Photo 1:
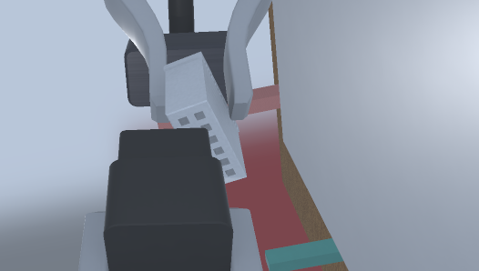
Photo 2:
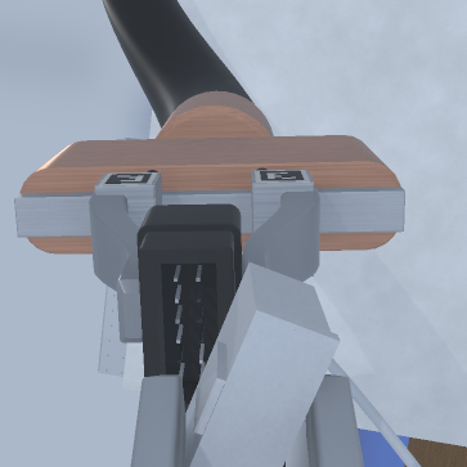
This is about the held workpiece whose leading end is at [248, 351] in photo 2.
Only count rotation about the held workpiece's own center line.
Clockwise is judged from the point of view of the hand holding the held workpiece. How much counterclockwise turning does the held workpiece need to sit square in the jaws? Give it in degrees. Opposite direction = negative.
23
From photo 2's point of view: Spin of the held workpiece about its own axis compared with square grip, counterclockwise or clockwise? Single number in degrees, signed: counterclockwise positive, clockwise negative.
-23
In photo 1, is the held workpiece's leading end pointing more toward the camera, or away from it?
Toward
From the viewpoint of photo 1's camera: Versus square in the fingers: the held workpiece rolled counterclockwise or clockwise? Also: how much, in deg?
23 degrees counterclockwise
